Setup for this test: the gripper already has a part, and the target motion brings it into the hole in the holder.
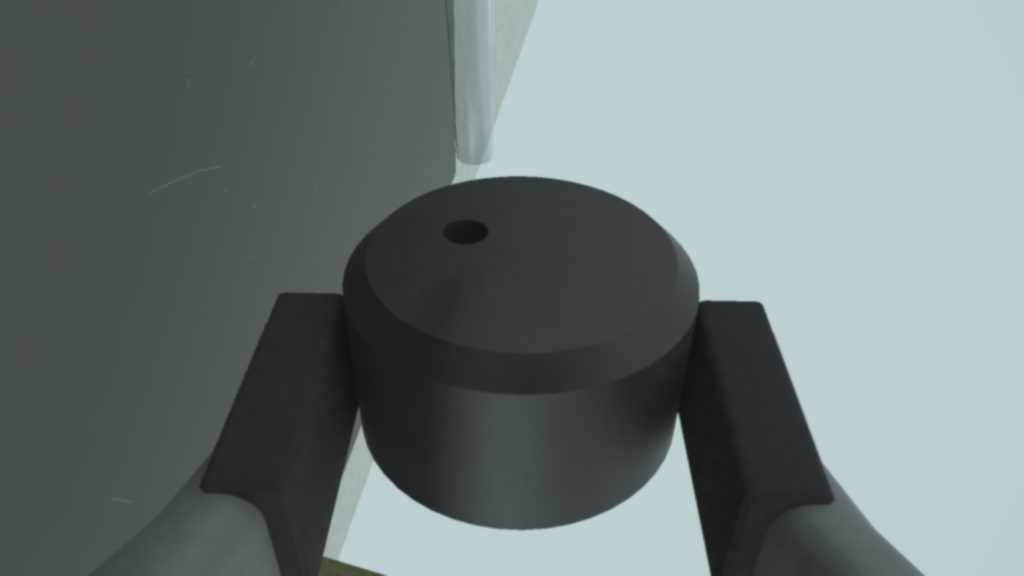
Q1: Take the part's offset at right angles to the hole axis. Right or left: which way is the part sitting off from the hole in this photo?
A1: right
